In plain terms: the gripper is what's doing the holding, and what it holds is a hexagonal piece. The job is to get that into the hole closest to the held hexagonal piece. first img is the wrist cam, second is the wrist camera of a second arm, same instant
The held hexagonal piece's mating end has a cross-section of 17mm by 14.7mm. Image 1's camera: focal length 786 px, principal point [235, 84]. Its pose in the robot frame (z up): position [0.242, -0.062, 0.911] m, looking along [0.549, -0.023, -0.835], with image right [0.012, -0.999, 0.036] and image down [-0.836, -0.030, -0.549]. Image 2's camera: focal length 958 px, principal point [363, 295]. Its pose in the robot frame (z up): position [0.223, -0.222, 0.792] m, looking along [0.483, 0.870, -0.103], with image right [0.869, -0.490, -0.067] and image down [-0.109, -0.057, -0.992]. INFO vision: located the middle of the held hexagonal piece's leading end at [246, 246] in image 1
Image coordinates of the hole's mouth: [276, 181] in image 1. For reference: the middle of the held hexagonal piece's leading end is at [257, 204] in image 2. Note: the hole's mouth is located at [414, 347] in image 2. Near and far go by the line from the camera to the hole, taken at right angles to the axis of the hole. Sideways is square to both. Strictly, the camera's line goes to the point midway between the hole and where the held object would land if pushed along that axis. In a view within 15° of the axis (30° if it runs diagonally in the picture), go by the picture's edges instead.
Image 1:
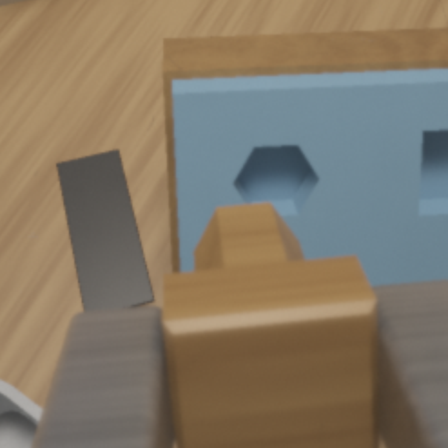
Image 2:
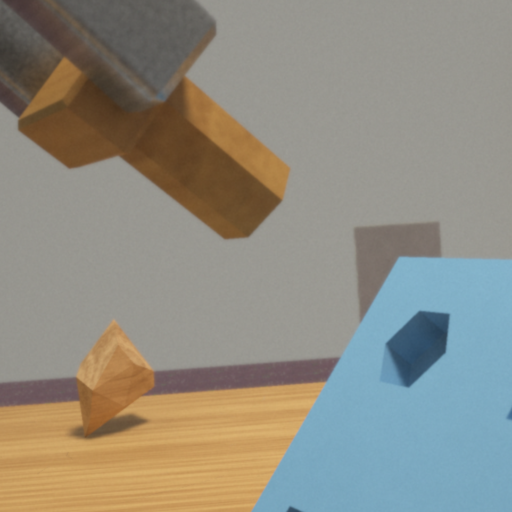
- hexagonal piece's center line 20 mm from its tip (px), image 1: [260, 317]
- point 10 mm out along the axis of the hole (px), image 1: [283, 201]
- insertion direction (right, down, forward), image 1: [-0.08, -0.28, 0.96]
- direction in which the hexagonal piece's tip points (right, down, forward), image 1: [-0.08, -0.28, 0.96]
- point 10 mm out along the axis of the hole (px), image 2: [378, 317]
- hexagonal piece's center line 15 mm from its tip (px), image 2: [191, 149]
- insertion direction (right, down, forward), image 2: [0.67, 0.56, 0.49]
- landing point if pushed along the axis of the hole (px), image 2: [396, 320]
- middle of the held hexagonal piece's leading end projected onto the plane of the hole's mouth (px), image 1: [229, 160]
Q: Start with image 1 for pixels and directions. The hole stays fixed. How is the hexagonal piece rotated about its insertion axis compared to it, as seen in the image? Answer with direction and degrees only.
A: counterclockwise 3 degrees
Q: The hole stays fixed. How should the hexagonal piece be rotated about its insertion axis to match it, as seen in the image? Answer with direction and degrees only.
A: clockwise 3 degrees
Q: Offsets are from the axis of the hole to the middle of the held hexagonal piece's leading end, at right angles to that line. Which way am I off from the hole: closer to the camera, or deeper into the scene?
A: Closer to the camera.
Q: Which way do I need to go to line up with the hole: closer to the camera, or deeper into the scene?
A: Deeper into the scene.
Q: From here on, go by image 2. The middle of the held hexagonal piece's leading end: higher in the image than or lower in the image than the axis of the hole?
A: higher
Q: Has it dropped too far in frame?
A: No
